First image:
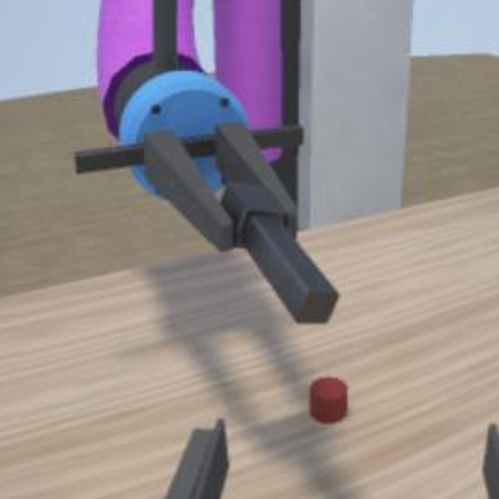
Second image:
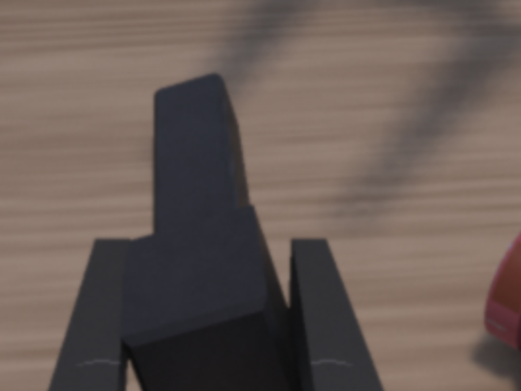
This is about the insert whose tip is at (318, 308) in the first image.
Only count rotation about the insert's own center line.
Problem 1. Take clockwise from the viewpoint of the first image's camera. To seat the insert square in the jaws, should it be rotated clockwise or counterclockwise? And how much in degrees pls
counterclockwise, 17 deg

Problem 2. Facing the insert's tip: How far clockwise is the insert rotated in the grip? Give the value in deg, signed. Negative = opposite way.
17

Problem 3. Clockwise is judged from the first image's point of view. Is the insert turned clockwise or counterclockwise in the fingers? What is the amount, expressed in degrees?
clockwise, 17 deg

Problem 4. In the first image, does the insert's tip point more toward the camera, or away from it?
toward

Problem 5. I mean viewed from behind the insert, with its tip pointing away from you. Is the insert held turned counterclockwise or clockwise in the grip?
counterclockwise
